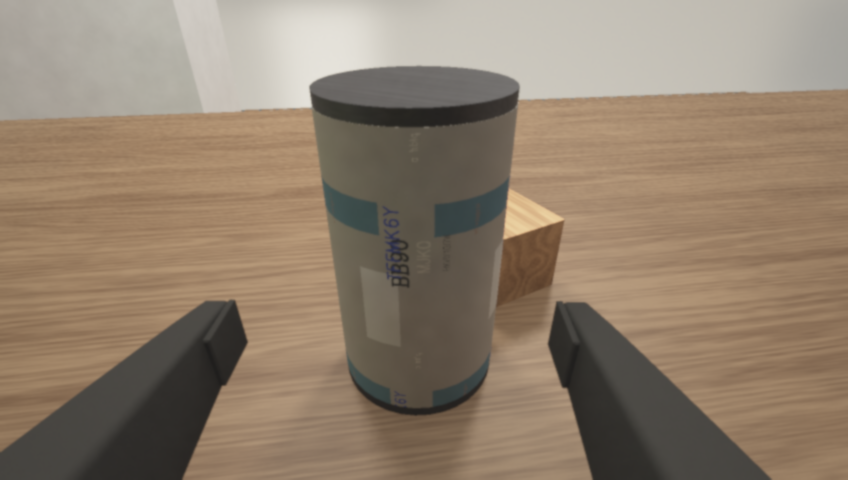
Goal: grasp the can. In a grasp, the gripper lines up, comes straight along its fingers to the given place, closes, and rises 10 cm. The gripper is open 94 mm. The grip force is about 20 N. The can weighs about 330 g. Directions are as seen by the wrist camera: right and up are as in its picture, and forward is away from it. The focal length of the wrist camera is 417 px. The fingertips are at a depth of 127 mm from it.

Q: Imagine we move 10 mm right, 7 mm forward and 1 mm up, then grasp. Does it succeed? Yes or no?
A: No

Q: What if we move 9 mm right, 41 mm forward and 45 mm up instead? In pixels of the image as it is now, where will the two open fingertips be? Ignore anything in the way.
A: (309, 190) and (542, 190)
